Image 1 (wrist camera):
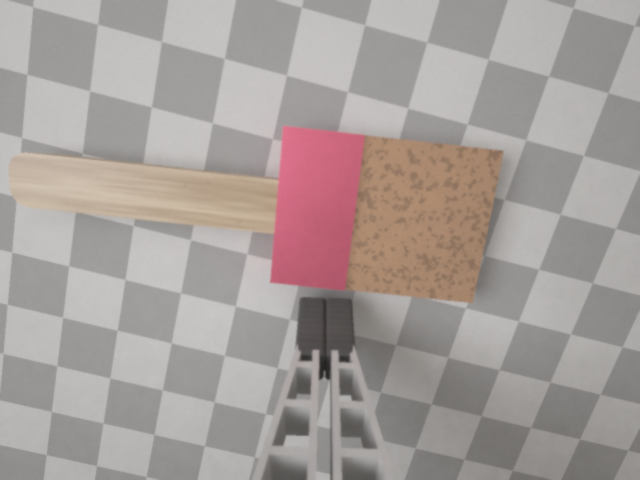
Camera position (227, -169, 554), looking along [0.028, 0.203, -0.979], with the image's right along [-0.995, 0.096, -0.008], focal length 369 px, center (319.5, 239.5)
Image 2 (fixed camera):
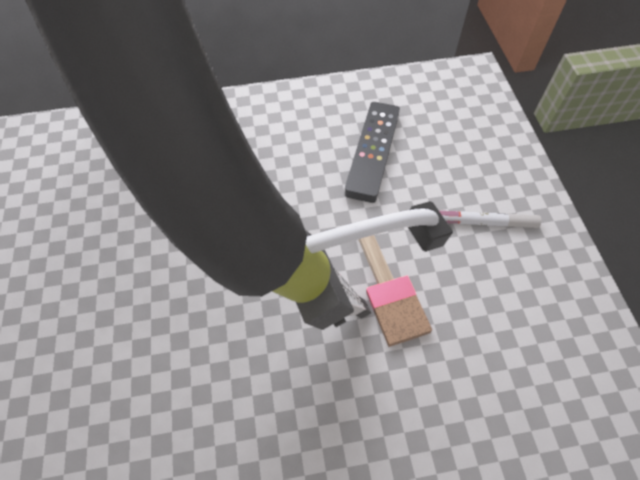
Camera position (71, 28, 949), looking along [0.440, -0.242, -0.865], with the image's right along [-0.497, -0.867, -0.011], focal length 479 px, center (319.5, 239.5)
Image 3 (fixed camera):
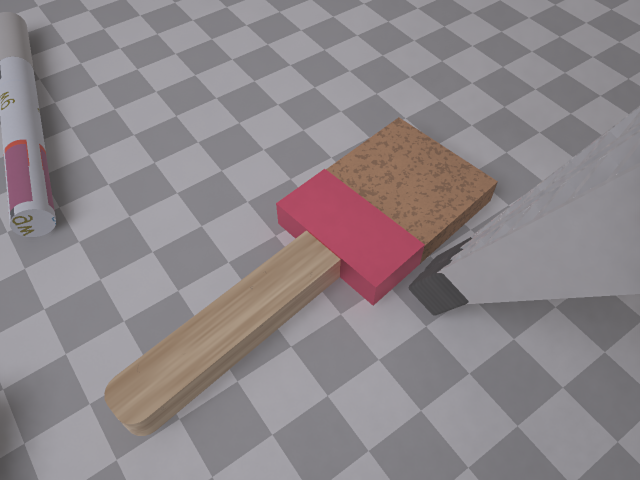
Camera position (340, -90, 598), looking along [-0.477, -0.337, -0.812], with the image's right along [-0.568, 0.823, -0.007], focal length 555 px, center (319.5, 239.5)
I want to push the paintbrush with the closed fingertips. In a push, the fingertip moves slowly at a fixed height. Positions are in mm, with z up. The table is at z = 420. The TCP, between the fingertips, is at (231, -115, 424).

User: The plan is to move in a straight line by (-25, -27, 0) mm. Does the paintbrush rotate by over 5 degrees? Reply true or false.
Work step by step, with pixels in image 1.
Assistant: The push goes from (325, 310) to (387, 234).
In image 1, it goes mostly up.
The center of mass is at (299, 207).
The push's line passes right of the center of mass.
Pushing up, right of the center of mass, turns it counterclockwise.
Answer: true

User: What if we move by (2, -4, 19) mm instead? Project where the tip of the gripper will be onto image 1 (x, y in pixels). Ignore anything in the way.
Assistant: (317, 323)
